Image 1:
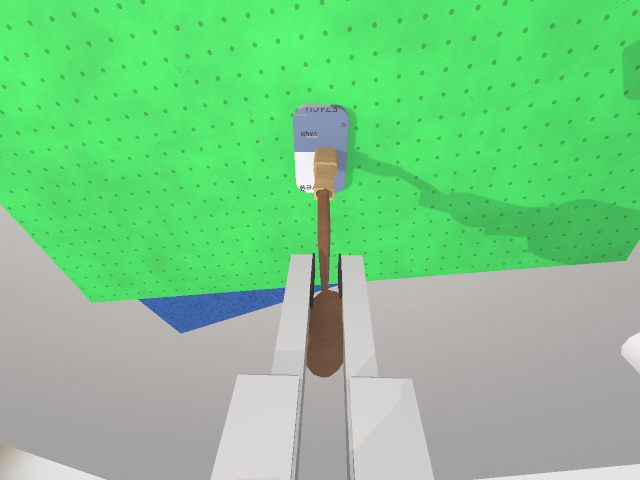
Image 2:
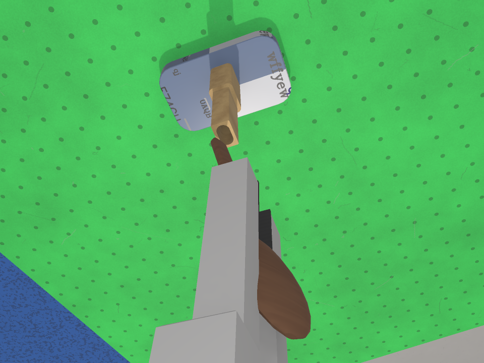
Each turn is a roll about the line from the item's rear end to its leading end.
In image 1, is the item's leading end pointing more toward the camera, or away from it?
Away
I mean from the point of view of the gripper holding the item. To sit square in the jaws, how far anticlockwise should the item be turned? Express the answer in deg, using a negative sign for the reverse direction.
-31
